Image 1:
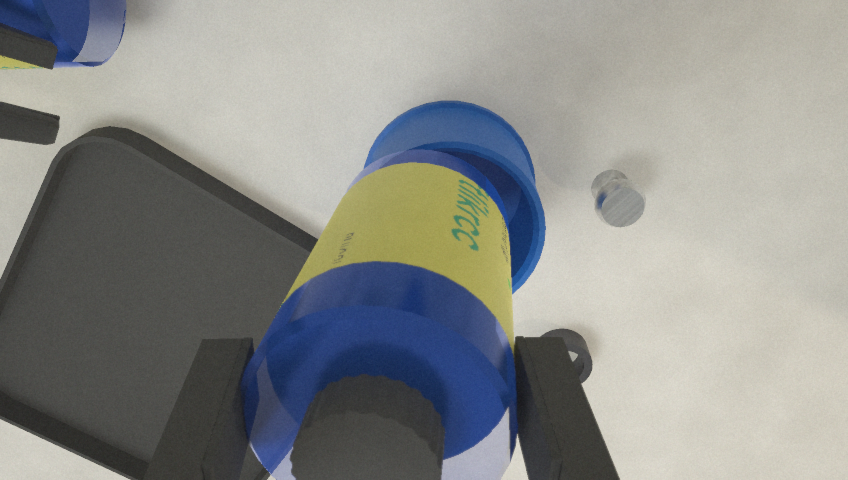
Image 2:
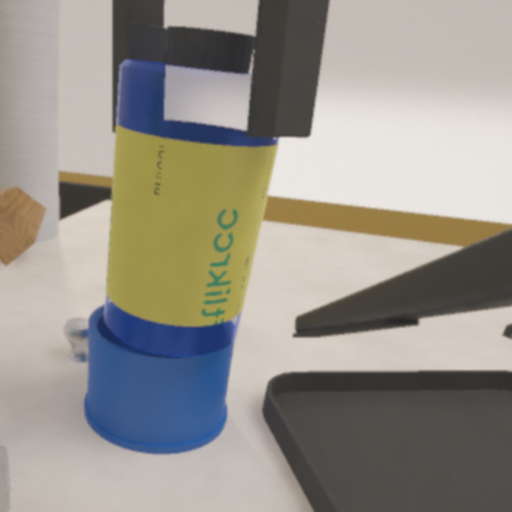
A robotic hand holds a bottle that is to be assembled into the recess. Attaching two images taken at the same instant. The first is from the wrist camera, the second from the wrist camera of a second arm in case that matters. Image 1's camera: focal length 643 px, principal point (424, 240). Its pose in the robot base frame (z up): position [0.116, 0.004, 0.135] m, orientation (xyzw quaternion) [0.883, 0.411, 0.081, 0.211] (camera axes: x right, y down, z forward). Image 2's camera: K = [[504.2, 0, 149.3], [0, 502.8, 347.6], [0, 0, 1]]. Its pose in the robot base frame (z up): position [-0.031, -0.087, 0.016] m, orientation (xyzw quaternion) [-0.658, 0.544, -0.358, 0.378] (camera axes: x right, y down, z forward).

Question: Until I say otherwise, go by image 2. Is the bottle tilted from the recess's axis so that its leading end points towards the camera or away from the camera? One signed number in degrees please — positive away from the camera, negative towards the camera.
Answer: +3

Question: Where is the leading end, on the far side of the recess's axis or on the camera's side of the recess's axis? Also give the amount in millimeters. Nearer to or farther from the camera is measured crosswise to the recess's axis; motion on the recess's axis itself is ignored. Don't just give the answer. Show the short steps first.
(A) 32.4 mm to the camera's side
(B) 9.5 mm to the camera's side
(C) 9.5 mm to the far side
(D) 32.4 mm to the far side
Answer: Image 2: leading end at (170, 324), recess at (162, 322)
Image 1: leading end at (422, 229), recess at (448, 234)
Let g be the gap along the axis, d the offset away from image 2's camera, and s the offset to the right in image 2
s ≈ 4.2 mm
In image 2 it looks -0.4 mm out along the axis: 0.91 g + 0.41 d = -0.4
In image 1 it looks -9.7 mm across the axis (right is positive): 0.7 d - 0.72 s = -9.7
Solving: g = 3.9 mm, d = -9.5 mm
Final answer: B

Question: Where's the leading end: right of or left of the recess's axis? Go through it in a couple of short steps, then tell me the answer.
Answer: Leading end at (170, 324), recess at (162, 322)
Gap along the axis ≈ 4.0 mm
Pushed straight in, it lands at (169, 331)
Its miss has a component of 8.4 px right
Scale that way ≈ 2.02 px/mm
Offset = 8.4 / 2.02 = 4.2 mm
Final answer: right

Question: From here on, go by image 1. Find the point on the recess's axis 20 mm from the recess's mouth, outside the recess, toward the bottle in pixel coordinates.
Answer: (448, 258)

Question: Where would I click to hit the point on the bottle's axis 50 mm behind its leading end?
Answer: (406, 297)

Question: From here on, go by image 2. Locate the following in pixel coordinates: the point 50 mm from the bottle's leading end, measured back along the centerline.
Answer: (184, 222)

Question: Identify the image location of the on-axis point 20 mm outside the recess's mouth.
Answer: (165, 285)

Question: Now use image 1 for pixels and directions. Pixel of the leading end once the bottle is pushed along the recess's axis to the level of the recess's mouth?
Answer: (423, 225)
